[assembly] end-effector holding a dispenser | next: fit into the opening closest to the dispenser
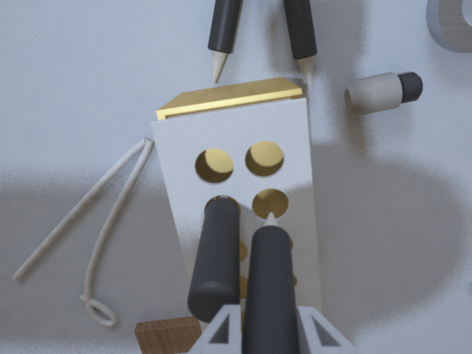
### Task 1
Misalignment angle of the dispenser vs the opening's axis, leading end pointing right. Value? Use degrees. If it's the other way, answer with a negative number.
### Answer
6
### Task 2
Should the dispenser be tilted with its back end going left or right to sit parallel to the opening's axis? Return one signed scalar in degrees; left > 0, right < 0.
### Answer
-6
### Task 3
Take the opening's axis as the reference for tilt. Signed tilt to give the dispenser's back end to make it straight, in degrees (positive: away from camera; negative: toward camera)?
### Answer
-2°
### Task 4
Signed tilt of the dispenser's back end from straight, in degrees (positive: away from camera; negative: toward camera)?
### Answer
+2°
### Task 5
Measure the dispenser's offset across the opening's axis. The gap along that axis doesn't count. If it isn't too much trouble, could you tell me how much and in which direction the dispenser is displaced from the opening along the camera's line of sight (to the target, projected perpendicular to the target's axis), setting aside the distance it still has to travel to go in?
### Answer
4 mm away from the camera
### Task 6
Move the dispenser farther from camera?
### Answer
No
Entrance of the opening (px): (270, 205)
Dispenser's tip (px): (271, 214)
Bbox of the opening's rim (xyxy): [251, 188, 289, 222]
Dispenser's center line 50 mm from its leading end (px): (270, 302)
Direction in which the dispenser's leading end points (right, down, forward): [0.10, -0.41, 0.91]
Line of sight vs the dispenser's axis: 30 degrees
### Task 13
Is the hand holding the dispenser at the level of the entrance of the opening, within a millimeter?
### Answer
Yes
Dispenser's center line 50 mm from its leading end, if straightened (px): (287, 295)
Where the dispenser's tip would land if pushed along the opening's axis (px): (271, 214)
